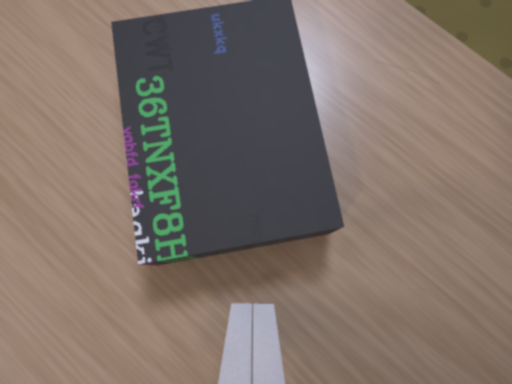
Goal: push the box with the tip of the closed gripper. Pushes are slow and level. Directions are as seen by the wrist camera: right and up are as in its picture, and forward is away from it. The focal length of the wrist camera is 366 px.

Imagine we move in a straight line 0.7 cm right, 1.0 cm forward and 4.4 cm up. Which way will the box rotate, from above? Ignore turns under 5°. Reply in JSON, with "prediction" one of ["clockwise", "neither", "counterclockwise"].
{"prediction": "counterclockwise"}

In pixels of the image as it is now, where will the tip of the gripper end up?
[270, 188]

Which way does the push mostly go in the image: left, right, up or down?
up

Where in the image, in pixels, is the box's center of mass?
[223, 131]
